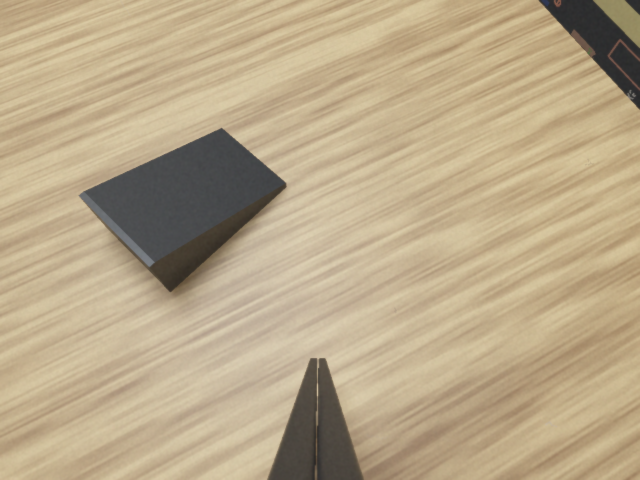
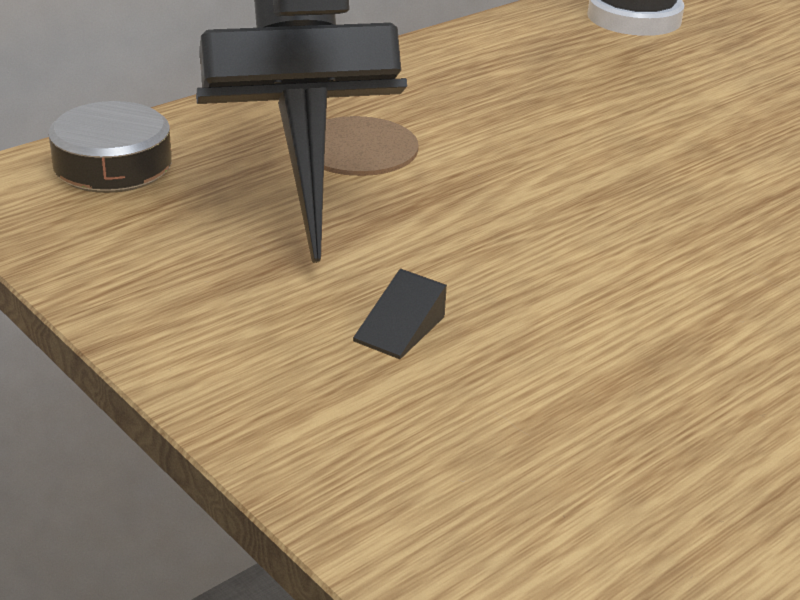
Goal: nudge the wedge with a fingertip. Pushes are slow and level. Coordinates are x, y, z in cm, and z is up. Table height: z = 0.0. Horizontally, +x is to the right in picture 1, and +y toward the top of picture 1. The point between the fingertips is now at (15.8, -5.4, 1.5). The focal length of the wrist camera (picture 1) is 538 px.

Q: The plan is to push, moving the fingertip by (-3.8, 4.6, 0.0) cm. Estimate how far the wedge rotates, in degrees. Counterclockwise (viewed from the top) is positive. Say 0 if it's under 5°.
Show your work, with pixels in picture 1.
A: The push goes from (317, 380) to (193, 227).
In picture 1, it goes mostly up.
The center of mass is at (177, 209). Projected to the push's height, it's at (172, 201).
The push's line passes through the center of mass.
Pushing up, through the center of mass, slides it with almost no turn.
Answer: 0

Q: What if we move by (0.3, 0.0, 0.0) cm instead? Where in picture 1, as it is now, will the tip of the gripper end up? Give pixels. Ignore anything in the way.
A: (328, 378)
